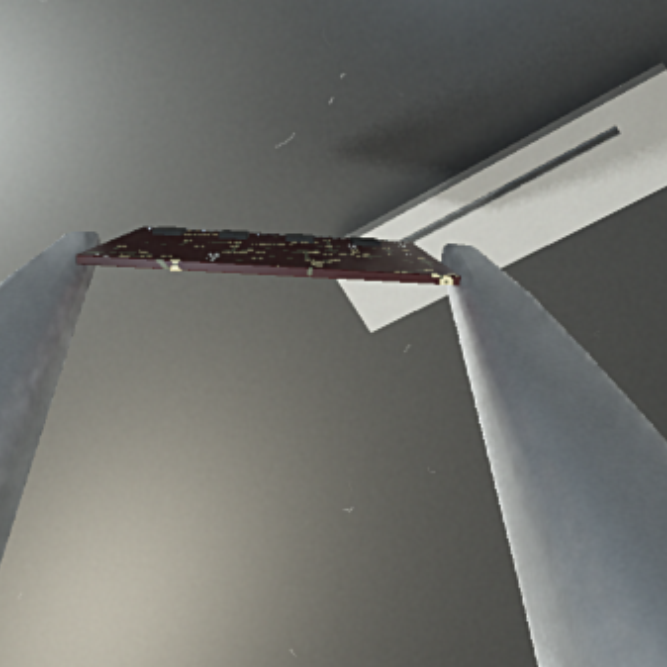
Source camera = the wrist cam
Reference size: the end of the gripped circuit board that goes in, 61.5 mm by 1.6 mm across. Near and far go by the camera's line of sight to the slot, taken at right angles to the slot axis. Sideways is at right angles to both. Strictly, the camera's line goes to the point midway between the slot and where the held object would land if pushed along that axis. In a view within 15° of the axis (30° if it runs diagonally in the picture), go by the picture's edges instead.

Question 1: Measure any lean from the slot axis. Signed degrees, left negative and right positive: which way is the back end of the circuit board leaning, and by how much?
+6°
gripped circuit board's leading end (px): (276, 237)
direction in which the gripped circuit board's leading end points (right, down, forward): [0.04, -0.10, 0.99]
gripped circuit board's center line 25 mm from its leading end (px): (273, 246)

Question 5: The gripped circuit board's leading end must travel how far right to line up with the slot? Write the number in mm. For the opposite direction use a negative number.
42

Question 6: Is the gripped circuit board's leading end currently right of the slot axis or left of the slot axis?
left
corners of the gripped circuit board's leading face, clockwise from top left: (147, 226), (406, 240), (405, 247), (147, 233)

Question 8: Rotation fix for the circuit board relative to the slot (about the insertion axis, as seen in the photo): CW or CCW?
CCW
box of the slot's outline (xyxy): [385, 127, 617, 255]
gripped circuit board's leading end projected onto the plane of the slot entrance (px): (300, 205)
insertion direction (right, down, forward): [0.26, -0.34, 0.90]
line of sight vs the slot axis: 16°

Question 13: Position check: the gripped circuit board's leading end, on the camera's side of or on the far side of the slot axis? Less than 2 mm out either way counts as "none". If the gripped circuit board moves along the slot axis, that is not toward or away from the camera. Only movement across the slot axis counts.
far side

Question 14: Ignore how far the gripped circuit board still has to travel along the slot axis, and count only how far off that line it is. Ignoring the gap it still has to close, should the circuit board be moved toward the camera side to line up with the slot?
Yes

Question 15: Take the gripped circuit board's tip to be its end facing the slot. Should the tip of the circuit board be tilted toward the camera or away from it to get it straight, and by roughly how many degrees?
Toward the camera, 19°

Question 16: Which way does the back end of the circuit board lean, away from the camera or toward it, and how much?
Toward the camera, 19 degrees.
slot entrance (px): (495, 194)
